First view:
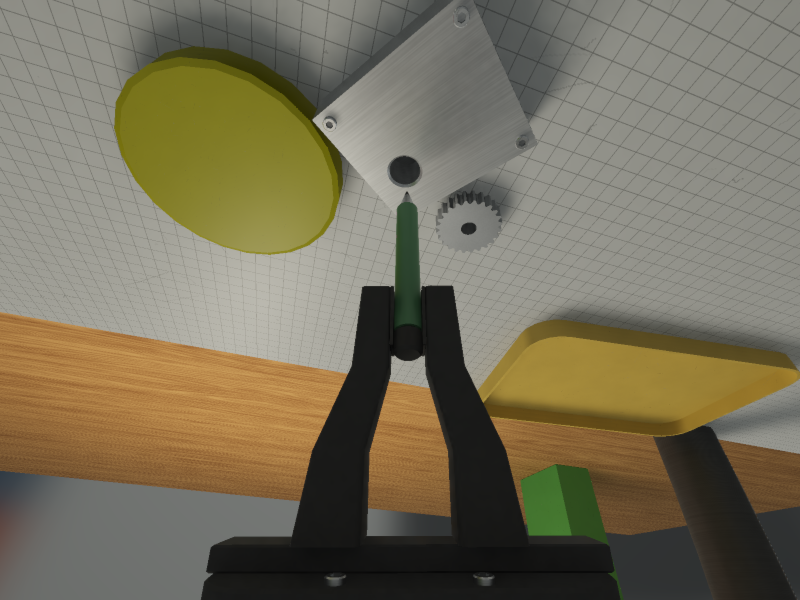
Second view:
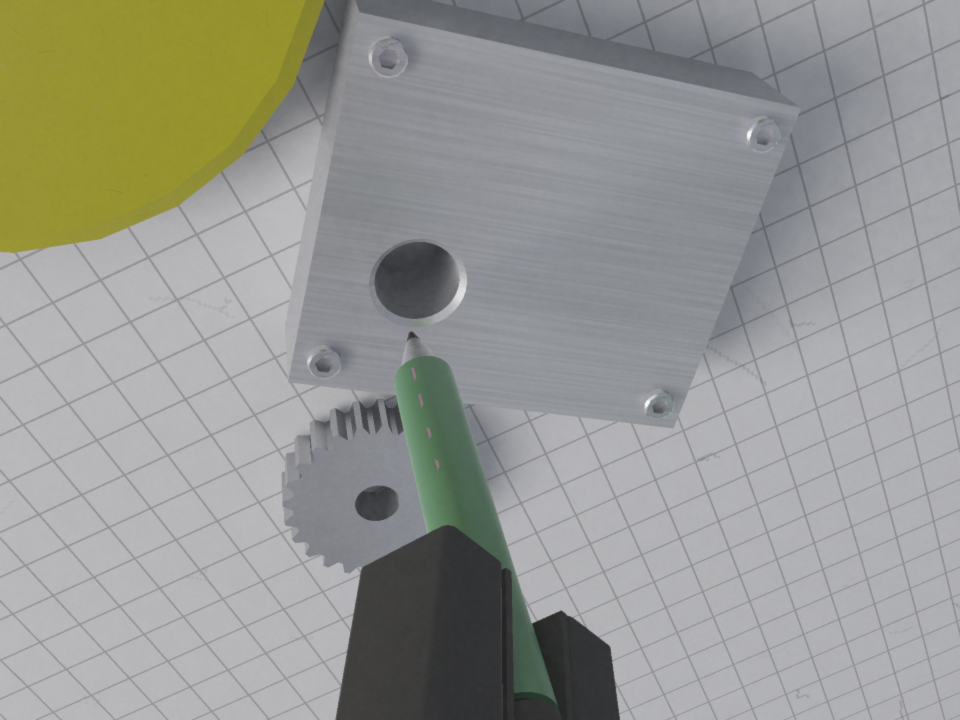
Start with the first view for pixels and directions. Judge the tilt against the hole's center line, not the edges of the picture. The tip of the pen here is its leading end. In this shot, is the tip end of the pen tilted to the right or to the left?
It's tilted to the left.
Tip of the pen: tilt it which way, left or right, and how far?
2° to the right
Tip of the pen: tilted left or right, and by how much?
Left by 2°
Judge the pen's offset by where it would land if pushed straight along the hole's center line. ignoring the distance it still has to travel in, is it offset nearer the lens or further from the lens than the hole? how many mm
further from the lens, 4.5 mm
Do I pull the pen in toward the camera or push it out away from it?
Pull it in toward the camera, 4.5 mm.
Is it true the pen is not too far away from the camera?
No
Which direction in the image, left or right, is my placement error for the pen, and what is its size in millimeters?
Right, 1.7 mm
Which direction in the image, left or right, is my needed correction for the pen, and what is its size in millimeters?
Left, 1.7 mm
